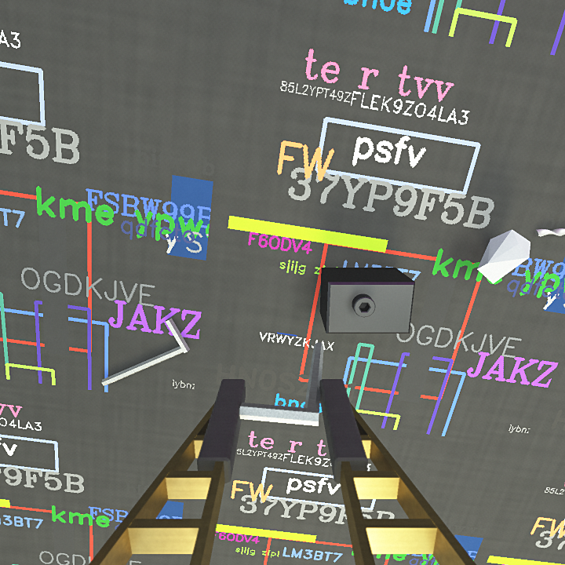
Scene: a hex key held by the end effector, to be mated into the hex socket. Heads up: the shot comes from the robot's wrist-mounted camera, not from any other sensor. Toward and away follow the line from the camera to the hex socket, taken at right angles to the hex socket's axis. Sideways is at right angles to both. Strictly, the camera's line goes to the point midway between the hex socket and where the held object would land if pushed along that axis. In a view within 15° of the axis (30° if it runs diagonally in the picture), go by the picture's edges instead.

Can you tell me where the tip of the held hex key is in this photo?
[318, 346]
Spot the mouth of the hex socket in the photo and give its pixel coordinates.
[364, 307]
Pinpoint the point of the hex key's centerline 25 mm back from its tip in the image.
[316, 367]
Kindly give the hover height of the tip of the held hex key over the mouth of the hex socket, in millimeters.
13
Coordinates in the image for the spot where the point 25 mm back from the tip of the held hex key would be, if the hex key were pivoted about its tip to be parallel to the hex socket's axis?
[325, 375]
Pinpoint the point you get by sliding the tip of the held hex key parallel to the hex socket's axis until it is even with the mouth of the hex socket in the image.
[316, 334]
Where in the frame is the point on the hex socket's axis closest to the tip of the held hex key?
[371, 317]
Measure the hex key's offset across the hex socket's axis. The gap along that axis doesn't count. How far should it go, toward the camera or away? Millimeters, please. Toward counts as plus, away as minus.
+4 mm
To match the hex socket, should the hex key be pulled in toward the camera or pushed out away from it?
Pulled in
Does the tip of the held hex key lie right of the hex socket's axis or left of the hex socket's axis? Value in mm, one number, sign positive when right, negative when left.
-28
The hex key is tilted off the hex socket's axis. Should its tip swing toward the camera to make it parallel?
Yes
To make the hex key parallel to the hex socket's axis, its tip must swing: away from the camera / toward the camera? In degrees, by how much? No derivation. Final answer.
9.7° toward
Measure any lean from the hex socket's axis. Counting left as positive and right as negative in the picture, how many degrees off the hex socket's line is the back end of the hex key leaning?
4.8°
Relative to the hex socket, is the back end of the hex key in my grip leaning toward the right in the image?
No
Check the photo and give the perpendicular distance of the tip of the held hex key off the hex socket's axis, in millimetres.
28
